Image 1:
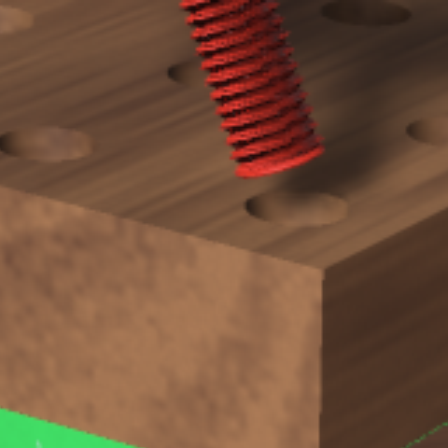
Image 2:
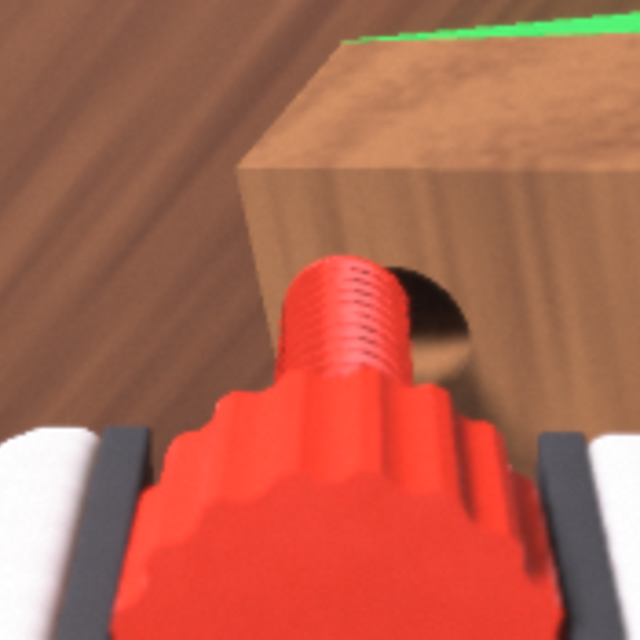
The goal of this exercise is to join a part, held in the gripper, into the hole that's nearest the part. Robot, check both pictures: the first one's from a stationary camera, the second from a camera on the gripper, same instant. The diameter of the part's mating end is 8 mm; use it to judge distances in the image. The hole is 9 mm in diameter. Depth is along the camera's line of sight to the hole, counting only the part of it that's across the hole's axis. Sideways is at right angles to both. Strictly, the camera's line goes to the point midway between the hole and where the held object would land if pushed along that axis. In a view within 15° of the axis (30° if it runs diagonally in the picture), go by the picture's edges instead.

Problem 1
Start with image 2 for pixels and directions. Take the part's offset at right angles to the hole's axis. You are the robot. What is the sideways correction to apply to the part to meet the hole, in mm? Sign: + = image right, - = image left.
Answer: +3.6 mm

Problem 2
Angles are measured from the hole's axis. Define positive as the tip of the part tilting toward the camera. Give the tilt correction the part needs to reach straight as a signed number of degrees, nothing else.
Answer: 15

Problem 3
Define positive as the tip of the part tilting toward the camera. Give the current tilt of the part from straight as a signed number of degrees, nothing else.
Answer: -15

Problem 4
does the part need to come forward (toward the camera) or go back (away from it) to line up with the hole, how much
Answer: back, 2.9 mm

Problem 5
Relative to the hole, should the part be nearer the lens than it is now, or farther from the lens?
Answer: Farther

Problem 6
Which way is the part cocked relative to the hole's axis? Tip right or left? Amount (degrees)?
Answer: Left, 15°
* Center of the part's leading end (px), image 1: [281, 163]
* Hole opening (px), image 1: [297, 207]
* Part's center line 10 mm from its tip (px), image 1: [243, 47]
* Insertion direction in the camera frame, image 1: [-0.08, 0.88, 0.47]
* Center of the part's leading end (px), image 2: [344, 313]
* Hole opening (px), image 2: [404, 329]
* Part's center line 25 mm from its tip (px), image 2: [340, 603]
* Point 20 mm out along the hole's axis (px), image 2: [284, 555]
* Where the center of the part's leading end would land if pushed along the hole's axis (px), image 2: [373, 265]
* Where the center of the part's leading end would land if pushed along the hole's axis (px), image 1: [280, 225]

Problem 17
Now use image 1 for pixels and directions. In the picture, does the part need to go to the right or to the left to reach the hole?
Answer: It needs to go to the right.

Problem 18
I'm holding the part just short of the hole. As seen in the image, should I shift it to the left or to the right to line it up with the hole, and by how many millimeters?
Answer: To the right, 1.4 mm
